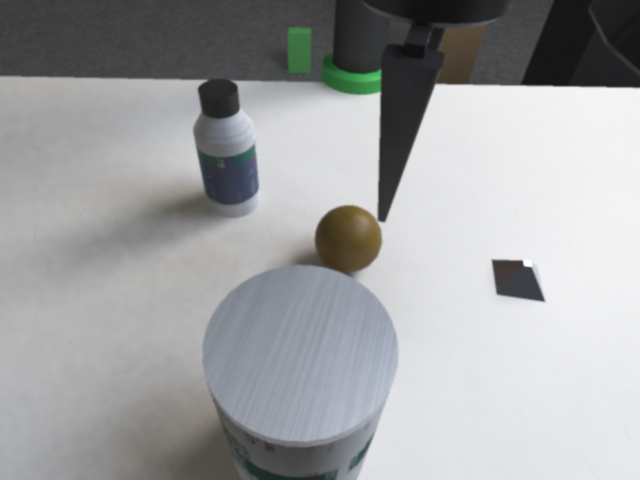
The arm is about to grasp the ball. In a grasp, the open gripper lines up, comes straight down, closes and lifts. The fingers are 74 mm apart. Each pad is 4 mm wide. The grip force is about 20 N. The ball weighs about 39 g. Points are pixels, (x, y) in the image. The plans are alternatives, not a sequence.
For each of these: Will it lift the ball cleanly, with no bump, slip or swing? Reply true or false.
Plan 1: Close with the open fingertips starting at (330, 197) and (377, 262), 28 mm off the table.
true
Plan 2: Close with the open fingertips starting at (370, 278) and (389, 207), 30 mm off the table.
false
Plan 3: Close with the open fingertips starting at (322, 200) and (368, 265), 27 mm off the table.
true
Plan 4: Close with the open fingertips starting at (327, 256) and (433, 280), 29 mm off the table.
false
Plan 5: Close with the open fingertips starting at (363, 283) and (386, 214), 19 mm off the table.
false
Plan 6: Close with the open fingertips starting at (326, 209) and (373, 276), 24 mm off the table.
true
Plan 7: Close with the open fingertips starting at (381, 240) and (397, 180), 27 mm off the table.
false
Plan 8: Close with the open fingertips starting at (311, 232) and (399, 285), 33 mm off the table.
false
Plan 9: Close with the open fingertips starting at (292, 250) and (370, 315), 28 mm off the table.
false
